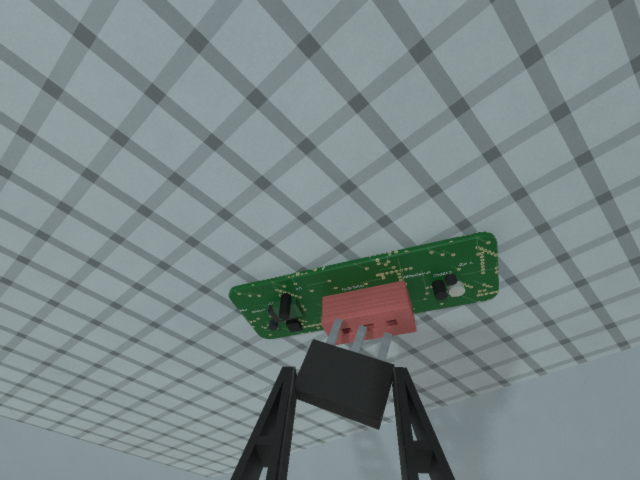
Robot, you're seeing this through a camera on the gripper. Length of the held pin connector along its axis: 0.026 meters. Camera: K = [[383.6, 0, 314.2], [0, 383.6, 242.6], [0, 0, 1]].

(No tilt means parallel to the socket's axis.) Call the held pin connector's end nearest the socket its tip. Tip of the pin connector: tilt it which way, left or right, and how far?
21° to the left
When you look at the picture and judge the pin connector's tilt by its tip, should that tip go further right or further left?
The tip should go further left.
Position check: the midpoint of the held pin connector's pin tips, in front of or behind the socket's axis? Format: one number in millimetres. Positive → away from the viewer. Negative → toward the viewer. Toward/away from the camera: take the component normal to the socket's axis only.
-9.7
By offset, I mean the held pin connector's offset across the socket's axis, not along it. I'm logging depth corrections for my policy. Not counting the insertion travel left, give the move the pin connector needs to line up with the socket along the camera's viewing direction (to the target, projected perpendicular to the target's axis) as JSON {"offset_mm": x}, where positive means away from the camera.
{"offset_mm": 9.7}
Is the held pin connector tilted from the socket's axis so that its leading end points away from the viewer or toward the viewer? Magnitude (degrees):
4° toward
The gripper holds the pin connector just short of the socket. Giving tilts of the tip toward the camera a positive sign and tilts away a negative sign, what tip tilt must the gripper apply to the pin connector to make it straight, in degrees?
-4°
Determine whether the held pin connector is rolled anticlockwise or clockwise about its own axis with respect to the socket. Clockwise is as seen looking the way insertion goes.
clockwise
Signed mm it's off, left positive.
2.0 mm
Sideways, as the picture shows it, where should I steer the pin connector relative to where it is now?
Further right
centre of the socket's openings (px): (369, 327)
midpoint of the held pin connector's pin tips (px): (363, 327)
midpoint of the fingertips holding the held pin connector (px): (344, 376)
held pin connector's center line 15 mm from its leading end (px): (348, 371)
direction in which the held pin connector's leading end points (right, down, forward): [0.37, -0.72, 0.59]
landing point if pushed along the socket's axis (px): (362, 311)
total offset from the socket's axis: 9.9 mm
